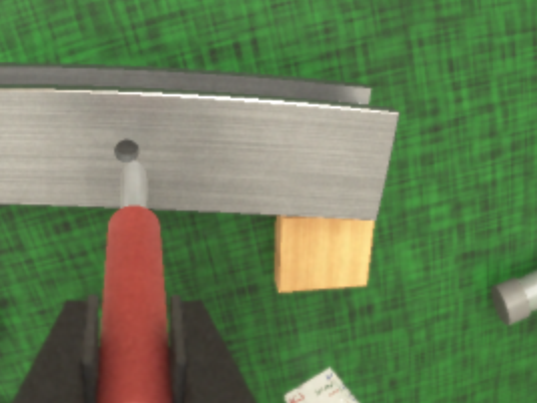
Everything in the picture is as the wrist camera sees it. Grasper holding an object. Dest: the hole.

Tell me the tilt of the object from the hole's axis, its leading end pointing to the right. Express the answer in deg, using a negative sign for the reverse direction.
0
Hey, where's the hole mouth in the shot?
[126, 151]
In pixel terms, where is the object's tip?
[133, 160]
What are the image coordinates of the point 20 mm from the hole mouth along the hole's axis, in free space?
[125, 183]
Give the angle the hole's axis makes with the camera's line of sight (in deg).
21°
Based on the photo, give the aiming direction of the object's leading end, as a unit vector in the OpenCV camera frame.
[0.00, -0.50, 0.86]
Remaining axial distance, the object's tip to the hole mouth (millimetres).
7 mm
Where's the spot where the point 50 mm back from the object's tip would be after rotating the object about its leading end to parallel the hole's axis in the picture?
[133, 267]
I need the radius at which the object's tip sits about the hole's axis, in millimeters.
2 mm
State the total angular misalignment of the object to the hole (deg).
0°
